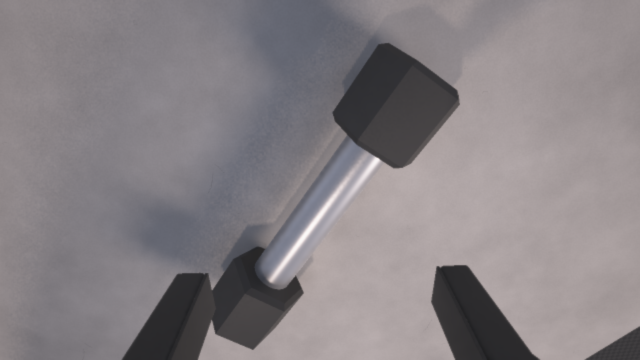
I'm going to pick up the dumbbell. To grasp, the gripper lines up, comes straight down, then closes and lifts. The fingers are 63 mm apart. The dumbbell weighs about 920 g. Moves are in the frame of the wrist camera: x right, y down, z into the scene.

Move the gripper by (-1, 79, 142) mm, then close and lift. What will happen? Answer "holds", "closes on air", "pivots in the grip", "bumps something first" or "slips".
closes on air

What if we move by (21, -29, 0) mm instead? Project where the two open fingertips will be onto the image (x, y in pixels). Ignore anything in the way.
(285, 189) and (506, 183)

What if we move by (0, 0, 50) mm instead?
(249, 252) and (394, 248)

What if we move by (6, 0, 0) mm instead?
(234, 290) and (455, 284)

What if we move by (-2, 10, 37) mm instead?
(236, 285) and (395, 281)

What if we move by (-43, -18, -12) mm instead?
(22, 235) and (275, 228)

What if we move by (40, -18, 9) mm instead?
(348, 223) and (550, 218)

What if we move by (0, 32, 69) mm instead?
(257, 309) and (385, 306)
